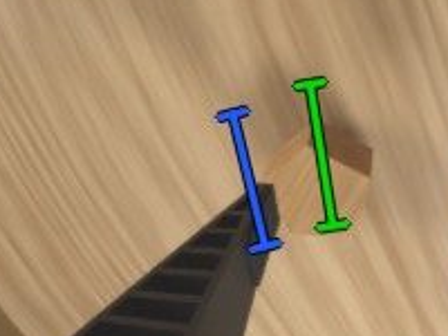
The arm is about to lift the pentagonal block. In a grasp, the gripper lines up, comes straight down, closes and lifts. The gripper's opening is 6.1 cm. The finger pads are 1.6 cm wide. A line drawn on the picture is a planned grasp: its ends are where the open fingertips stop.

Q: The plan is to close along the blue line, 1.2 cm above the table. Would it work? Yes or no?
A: No
